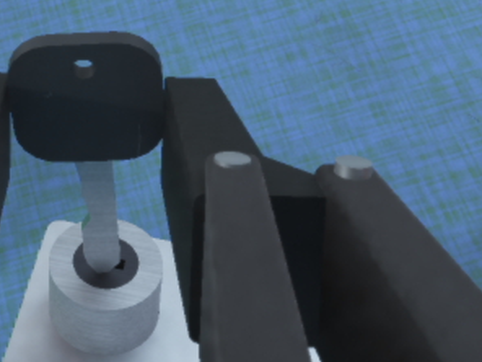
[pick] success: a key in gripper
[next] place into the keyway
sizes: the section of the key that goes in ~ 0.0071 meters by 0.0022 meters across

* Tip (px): x=102, y=268
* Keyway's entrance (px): x=105, y=261
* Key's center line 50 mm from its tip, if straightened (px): x=110, y=66
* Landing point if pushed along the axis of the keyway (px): x=102, y=272
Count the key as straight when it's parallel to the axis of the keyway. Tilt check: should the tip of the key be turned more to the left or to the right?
left
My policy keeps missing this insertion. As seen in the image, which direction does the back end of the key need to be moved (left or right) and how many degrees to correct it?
Right, 5 degrees
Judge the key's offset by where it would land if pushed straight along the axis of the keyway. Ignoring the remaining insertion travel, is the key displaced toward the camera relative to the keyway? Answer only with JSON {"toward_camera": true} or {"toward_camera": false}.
{"toward_camera": true}
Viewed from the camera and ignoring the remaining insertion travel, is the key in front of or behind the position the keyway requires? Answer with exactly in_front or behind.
in_front
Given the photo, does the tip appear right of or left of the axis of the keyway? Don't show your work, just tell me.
Left
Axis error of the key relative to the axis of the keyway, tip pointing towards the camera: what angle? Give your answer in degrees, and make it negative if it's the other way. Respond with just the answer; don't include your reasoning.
0
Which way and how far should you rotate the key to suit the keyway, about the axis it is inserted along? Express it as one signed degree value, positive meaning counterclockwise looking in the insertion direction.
-12°
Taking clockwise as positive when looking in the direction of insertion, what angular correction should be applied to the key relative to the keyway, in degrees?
12°
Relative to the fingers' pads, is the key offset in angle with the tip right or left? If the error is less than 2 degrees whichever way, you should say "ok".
Right
